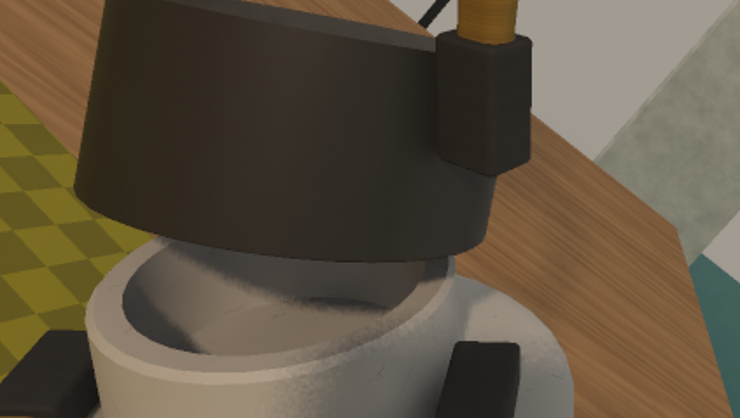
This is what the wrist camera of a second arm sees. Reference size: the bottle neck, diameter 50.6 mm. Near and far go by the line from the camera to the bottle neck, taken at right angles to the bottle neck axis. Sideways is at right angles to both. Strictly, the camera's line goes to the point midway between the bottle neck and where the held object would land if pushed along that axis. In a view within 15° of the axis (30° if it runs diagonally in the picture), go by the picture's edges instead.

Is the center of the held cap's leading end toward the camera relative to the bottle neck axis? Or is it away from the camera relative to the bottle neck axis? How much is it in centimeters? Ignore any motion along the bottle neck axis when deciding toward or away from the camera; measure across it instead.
Away, 0.17 cm
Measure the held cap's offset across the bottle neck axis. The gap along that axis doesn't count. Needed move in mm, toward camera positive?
1.7 mm
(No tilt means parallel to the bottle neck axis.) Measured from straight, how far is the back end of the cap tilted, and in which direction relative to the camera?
13°, away from the camera
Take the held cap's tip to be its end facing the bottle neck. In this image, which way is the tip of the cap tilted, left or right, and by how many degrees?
Left, 15 degrees
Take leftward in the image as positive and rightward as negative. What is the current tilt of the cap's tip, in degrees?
15°
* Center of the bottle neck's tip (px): (281, 272)
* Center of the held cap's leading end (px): (295, 207)
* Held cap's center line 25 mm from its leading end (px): (325, 42)
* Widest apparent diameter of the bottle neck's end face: 360 px
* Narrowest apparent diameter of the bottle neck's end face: 165 px
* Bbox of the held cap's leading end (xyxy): [73, 163, 483, 262]
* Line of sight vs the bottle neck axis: 60°
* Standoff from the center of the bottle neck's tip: 0.95 cm
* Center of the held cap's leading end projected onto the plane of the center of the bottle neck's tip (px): (300, 263)
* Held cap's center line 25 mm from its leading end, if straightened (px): (279, 46)
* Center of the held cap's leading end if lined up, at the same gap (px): (275, 215)
